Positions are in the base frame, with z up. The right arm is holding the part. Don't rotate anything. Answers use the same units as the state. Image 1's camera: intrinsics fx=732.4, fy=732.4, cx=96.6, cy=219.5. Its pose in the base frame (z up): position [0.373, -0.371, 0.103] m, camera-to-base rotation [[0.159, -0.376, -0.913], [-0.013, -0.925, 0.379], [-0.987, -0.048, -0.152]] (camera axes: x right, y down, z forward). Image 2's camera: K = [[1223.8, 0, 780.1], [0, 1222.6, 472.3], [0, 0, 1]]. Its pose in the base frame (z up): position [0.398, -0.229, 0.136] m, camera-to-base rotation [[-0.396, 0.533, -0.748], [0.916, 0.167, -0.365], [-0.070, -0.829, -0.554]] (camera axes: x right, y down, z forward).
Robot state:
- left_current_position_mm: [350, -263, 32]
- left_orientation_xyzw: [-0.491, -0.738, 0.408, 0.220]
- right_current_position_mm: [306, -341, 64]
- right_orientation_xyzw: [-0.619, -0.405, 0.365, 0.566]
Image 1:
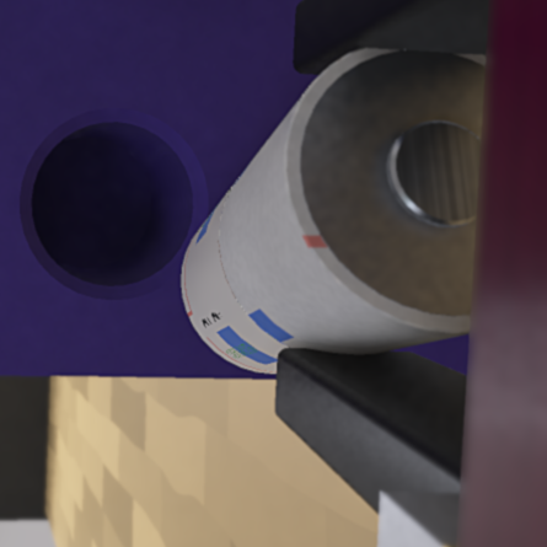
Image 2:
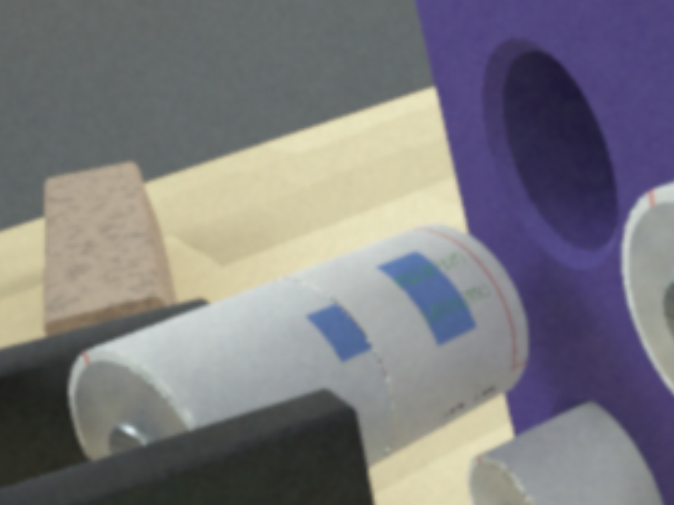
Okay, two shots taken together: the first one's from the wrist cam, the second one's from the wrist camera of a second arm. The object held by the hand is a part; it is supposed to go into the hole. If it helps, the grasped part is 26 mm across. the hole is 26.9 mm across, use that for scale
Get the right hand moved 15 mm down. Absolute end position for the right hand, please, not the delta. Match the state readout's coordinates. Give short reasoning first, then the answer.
Now at [306, -341, 64]
Move by [0, 0, -15]
x: 306 + 0 = 306
y: -341 + 0 = -341
z: 64 - 15 = 49
Answer: [306, -341, 49]
